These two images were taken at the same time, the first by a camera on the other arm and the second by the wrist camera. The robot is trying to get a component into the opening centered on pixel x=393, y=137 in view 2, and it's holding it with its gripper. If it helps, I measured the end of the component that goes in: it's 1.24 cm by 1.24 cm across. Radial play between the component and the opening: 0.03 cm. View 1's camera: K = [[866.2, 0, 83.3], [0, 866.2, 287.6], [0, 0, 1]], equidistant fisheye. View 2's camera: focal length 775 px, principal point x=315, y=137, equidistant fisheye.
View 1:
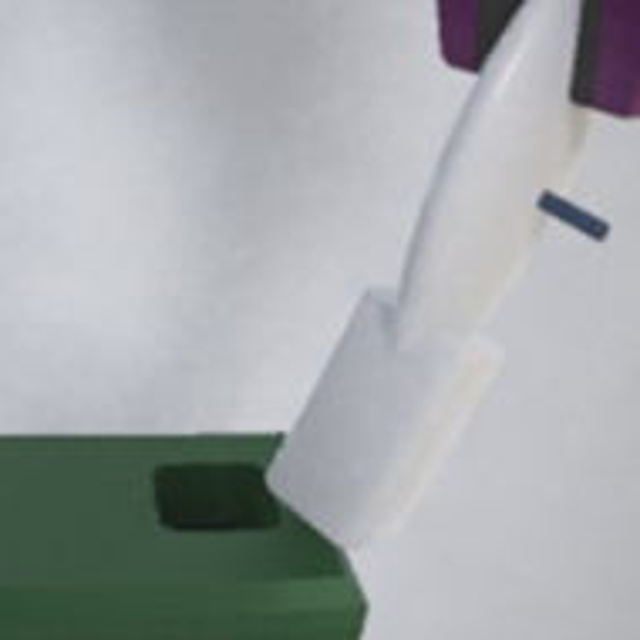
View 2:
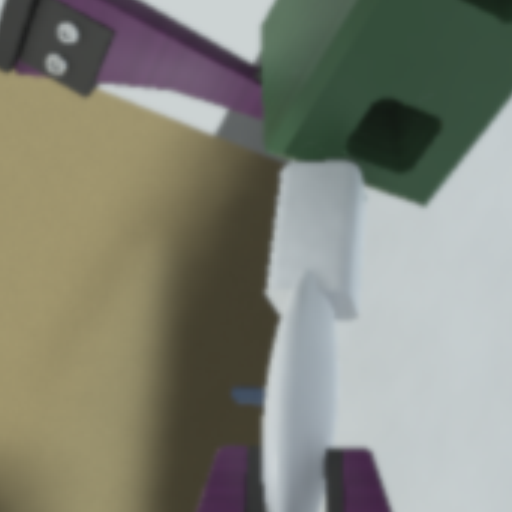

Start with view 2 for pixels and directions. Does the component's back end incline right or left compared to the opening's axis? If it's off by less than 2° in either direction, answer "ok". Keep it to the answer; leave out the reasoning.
Left
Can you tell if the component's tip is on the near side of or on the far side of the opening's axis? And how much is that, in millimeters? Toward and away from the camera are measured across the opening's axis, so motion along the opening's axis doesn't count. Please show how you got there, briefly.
View 2: tip at x=325, y=181, opening at x=393, y=137
View 1: tip at x=332, y=506, opening at x=215, y=494
Let g be the gap along the axis, d the offset away from view 2's camera, and s the offset to the right in view 2
s ≈ -12.0 mm
In view 2 it looks 4.2 mm out along the axis: 0.64 g + 0.77 d + 0.06 s = 4.2
In view 1 it looks 11.8 mm across the axis (right is positive): 0.64 d - 0.77 s = 11.8
Solving: g = 2.9 mm, d = 4.0 mm
Answer: 4.0 mm to the far side
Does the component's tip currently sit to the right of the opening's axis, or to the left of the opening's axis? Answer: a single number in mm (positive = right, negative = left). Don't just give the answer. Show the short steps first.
Tip at x=325, y=181, opening at x=393, y=137
Gap along the axis ≈ 2.7 mm
Pushed straight in, it lands at x=324, y=170
Its miss has a component of 73.9 px left
Scale that way ≈ 6.18 px/mm
Offset = 73.9 / 6.18 = 12.0 mm
Answer: -12.0
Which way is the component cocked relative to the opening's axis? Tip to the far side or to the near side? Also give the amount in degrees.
17° to the near side
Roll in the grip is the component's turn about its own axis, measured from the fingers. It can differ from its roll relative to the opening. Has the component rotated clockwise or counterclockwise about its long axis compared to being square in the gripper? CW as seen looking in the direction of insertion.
Counterclockwise
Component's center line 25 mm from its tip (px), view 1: x=455, y=285
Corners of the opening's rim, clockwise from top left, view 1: x=149, y=462, x=262, y=460, x=287, y=527, x=161, y=532
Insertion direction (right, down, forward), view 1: [-0.01, 0.93, 0.36]
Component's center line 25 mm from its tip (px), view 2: x=311, y=328
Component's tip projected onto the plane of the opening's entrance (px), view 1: x=327, y=528
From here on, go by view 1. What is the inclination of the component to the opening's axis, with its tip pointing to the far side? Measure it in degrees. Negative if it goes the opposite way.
-6
